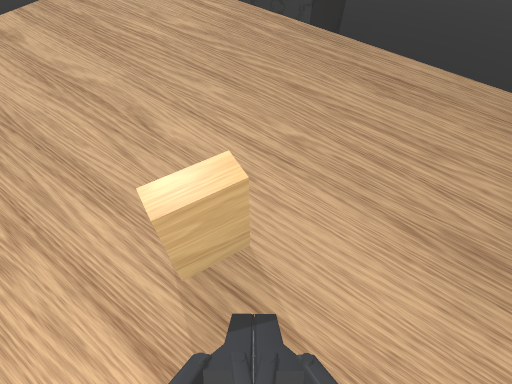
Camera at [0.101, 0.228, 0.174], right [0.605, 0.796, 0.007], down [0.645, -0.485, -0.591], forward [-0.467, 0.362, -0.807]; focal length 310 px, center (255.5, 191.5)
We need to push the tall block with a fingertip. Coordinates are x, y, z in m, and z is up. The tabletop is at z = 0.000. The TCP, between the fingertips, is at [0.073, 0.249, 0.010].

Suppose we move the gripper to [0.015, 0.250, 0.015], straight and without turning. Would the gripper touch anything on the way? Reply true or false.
true

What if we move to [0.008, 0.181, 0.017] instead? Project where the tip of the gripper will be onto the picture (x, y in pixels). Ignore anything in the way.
[64, 303]

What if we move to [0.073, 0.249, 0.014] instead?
[254, 328]
